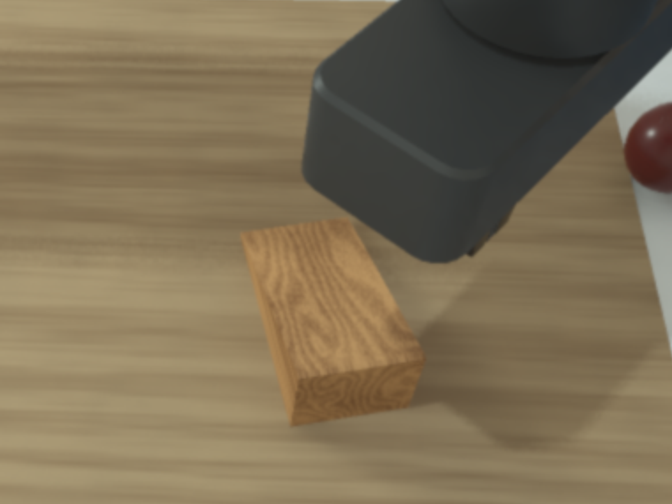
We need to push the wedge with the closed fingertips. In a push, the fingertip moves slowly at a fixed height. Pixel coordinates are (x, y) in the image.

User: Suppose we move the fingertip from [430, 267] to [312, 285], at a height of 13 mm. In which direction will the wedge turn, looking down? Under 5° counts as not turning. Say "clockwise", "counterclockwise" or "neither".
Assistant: counterclockwise
